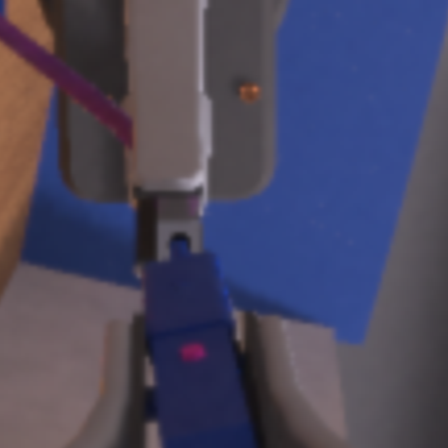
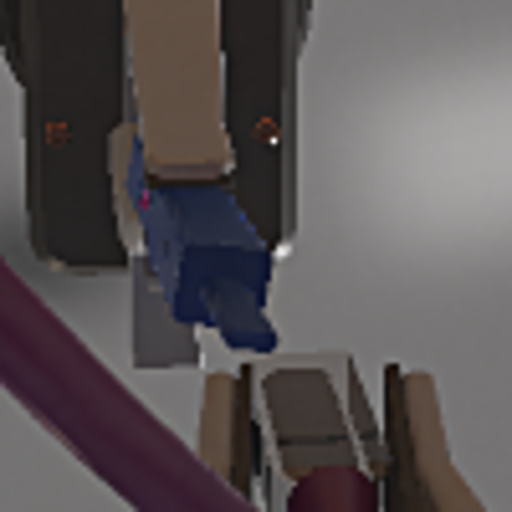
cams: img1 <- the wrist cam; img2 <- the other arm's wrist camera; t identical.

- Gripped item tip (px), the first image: (180, 258)
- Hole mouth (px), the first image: (179, 251)
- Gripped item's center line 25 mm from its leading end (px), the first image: (189, 315)
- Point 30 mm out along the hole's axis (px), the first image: (184, 337)
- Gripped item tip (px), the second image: (252, 341)
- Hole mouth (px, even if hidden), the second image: (296, 383)
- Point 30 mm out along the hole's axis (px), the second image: (263, 273)
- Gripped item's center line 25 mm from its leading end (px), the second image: (210, 263)
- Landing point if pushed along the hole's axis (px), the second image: (262, 384)
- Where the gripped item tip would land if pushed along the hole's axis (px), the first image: (179, 232)

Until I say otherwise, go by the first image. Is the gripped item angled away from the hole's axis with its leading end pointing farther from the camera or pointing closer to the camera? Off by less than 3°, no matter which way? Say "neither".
Farther

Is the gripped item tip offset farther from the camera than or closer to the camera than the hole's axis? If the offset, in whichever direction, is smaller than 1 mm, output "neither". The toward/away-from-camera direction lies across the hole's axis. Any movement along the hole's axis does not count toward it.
Closer

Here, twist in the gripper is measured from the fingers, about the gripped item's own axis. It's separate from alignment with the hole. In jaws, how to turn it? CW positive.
+10.6°

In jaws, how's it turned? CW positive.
-10.6°

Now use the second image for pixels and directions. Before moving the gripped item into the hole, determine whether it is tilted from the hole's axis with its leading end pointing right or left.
Right

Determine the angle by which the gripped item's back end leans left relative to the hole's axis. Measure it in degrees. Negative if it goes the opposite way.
+6.0
